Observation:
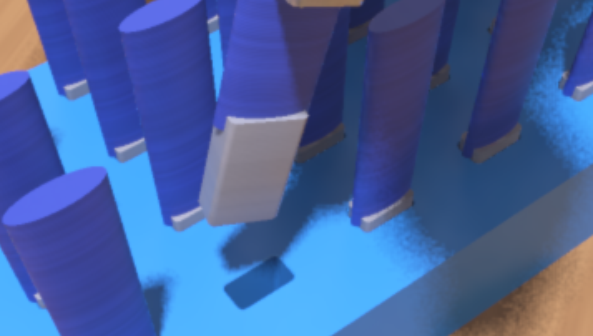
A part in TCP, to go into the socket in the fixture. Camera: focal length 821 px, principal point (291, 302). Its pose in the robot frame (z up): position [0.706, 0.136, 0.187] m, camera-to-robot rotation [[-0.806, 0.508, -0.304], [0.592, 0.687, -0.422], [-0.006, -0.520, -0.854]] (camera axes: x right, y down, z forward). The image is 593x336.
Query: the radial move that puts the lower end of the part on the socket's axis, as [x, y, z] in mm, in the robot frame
[-2.5, 1.6, 0.0]

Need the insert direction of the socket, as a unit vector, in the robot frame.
[0.00, 0.00, -1.00]

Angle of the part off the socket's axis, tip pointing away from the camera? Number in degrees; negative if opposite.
-5

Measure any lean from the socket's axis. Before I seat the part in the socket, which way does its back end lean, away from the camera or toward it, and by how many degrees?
Away from the camera, by 5 degrees.

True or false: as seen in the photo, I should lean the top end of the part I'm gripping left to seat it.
True

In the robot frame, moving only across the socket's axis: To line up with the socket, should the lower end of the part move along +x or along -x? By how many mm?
-x, 2 mm

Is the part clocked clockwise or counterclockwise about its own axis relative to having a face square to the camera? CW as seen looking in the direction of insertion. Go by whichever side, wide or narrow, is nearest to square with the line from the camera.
Counterclockwise

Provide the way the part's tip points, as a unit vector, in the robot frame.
[0.25, -0.05, -0.97]

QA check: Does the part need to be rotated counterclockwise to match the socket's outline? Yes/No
Yes

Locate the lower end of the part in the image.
(237, 209)

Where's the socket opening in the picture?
(259, 281)

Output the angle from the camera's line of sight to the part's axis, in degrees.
45 degrees

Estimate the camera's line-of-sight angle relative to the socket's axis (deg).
33 degrees

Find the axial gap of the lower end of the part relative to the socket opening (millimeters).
24 mm

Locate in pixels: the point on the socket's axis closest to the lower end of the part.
(253, 208)

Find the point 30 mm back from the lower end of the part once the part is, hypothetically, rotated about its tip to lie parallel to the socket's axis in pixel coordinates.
(225, 87)

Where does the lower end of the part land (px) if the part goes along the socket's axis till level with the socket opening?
(244, 282)
